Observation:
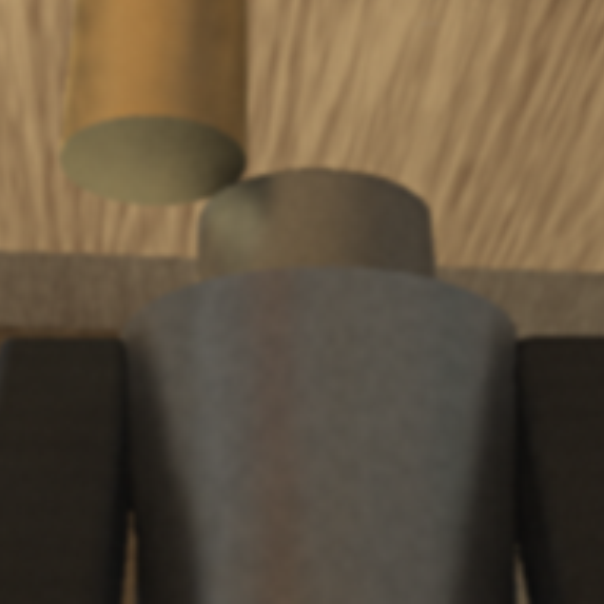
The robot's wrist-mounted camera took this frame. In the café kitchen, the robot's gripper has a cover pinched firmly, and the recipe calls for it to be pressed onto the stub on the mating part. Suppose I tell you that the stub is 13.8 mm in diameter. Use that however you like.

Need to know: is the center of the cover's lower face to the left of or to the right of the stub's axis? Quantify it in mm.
right, 12.1 mm

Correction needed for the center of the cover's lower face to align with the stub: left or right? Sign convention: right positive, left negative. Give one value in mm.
-12.1
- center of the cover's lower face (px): (315, 218)

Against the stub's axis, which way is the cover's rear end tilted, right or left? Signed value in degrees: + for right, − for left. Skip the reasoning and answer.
-0.1
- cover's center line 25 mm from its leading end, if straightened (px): (326, 593)

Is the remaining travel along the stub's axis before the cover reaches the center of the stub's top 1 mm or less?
yes
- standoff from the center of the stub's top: 0.4 mm
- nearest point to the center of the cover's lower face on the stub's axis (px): (153, 167)
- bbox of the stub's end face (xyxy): [59, 115, 246, 205]

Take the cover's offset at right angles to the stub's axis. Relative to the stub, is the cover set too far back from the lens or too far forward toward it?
Too far back from the lens, 7.9 mm.

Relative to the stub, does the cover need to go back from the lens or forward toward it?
Forward toward the lens, 7.9 mm.
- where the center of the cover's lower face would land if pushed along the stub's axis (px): (314, 213)
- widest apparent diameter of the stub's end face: 187 px
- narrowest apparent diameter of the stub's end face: 90 px

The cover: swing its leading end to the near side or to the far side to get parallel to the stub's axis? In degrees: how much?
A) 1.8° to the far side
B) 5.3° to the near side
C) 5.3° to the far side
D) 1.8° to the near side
A

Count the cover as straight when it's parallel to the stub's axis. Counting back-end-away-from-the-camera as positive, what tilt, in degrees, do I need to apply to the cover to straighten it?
-1.8 degrees
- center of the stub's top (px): (153, 162)
